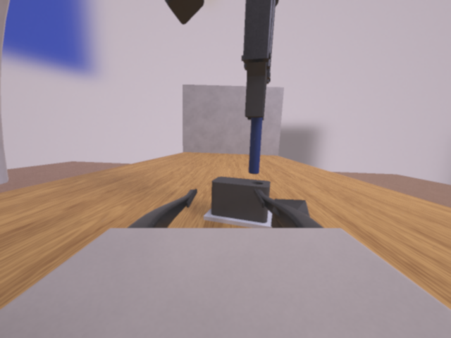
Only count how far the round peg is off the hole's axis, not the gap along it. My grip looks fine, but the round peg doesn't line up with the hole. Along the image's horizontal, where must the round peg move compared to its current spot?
To the right of it.

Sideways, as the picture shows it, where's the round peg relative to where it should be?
Too far left

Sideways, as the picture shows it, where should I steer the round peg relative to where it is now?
Further right
